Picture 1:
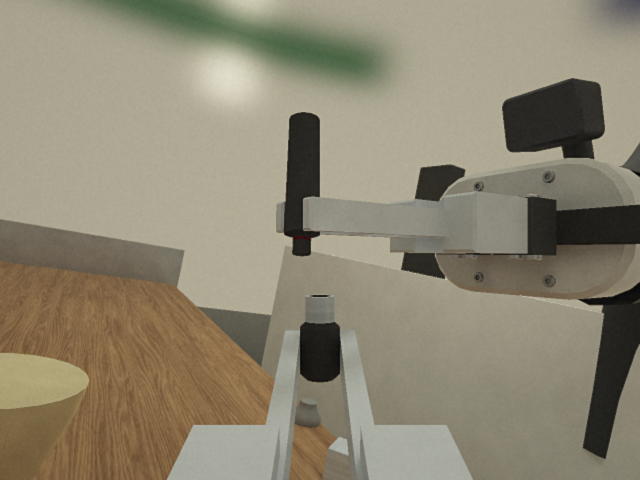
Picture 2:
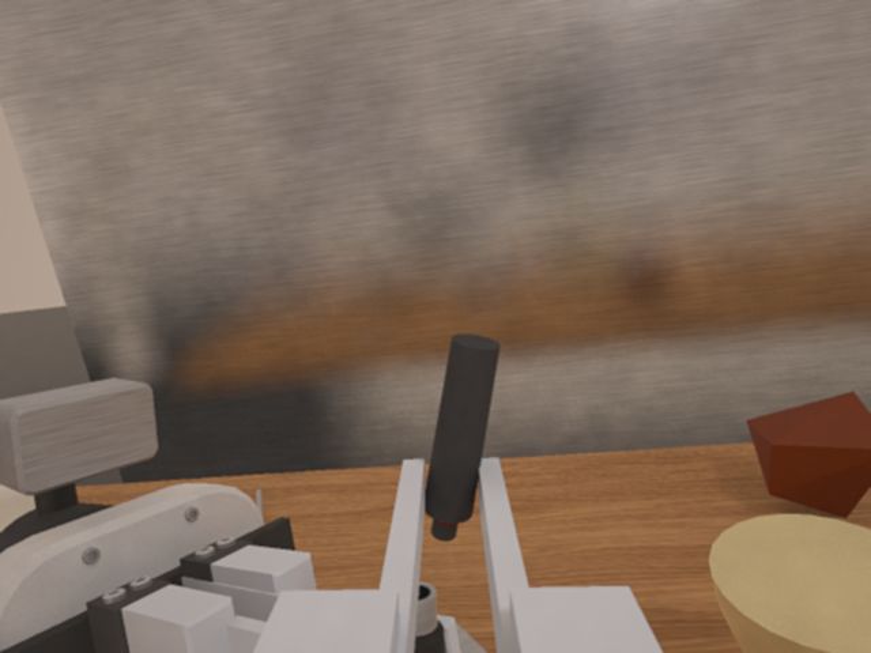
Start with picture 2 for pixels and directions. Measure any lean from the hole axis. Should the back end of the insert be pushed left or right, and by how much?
Left, 9°
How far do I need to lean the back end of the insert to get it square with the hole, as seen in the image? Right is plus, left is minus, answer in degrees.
-9°
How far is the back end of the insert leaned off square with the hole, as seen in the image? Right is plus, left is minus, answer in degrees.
9°
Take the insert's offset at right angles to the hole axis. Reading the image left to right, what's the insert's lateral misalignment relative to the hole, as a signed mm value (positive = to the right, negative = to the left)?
+6.3 mm
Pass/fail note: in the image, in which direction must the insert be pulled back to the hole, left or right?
Left
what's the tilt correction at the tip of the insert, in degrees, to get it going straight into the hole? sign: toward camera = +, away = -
+8°
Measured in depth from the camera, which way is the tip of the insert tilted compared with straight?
Away from the camera
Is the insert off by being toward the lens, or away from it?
Away from the lens, 2.3 mm.
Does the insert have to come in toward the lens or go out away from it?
in
